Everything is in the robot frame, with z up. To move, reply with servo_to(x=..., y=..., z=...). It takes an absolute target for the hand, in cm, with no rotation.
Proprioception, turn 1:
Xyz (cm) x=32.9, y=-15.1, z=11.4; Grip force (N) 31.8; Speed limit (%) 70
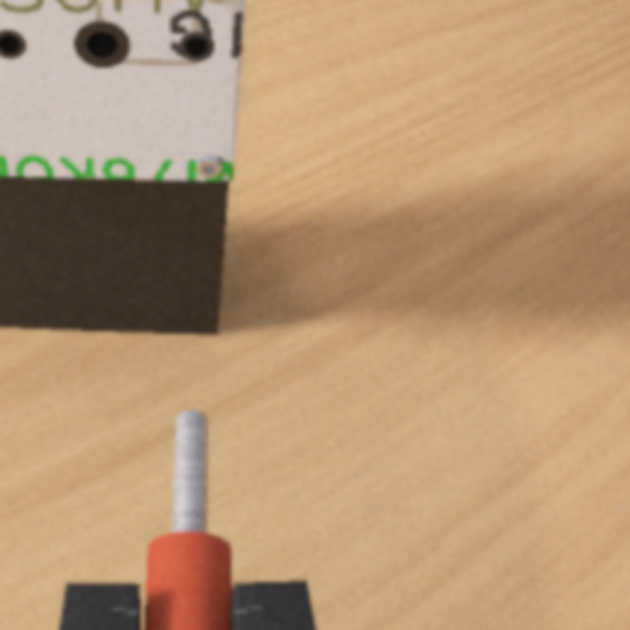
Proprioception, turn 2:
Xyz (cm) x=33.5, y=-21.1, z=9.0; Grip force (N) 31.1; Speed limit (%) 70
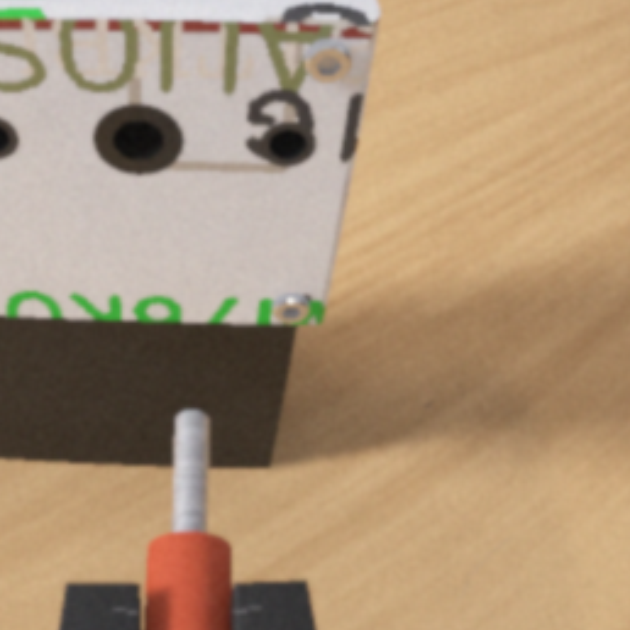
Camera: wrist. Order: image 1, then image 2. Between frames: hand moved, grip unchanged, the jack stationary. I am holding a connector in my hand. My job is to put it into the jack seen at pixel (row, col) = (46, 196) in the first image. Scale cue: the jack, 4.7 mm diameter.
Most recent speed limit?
70%
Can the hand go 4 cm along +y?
servo_to(x=33.5, y=-17.1, z=9.0)
